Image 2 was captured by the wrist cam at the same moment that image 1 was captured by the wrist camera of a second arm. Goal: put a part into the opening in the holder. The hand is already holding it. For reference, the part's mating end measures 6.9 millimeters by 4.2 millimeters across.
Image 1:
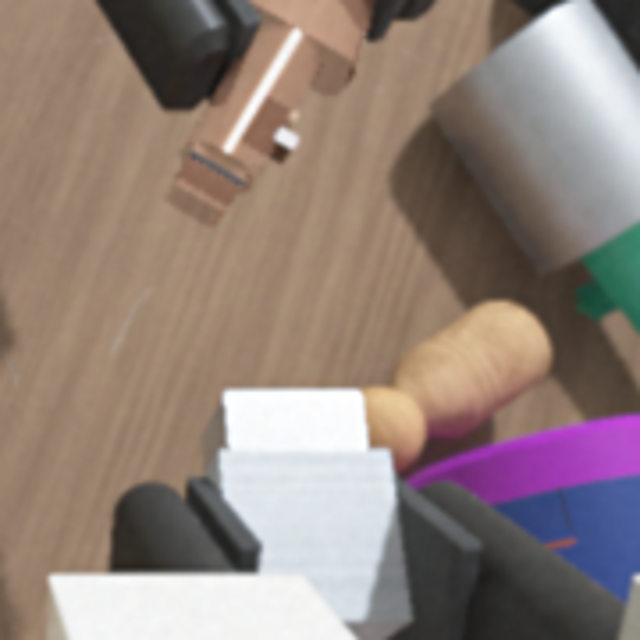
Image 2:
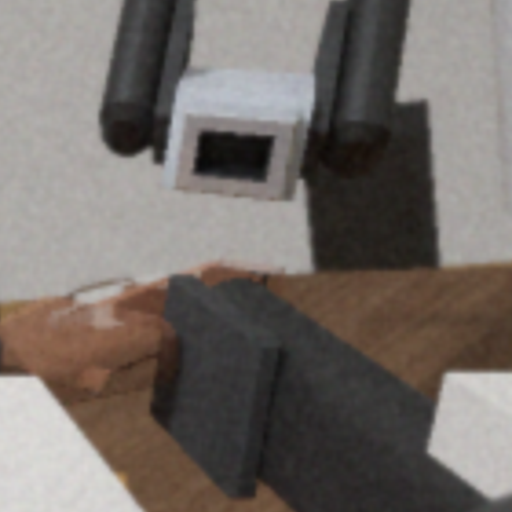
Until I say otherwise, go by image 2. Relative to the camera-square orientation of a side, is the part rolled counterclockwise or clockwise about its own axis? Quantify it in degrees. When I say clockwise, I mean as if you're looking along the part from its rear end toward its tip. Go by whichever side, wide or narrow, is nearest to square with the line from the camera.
Clockwise, 28°

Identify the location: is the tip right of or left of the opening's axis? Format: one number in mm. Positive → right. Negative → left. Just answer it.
5

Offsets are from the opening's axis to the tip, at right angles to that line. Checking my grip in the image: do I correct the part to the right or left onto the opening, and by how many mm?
Left, 5 mm

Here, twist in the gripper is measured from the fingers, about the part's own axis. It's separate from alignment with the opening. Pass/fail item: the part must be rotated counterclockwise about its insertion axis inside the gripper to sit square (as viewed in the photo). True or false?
False

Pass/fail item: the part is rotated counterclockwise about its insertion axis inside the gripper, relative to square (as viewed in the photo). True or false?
True

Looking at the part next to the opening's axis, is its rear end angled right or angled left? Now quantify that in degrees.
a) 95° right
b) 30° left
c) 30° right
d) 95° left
b

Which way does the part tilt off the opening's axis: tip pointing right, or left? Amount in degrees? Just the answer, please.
Right, 30°

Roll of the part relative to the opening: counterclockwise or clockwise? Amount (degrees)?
Counterclockwise, 8°

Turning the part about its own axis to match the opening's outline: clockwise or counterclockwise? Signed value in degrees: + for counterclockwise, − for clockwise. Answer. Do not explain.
-8

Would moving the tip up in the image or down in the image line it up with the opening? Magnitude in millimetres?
Up, 7 mm

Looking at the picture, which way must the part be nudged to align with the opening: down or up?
Up
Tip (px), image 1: (193, 206)
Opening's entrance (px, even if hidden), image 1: (276, 411)
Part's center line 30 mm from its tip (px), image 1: (300, 27)
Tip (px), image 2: (258, 279)
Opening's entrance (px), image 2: (232, 156)
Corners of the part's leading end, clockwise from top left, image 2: (233, 259), (284, 267), (283, 299), (232, 290)
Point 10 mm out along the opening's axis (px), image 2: (229, 174)
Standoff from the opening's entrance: 29 mm
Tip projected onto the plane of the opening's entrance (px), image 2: (264, 211)
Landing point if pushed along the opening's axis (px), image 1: (213, 438)

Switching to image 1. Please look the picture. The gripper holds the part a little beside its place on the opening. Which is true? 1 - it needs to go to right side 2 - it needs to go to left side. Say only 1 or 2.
1
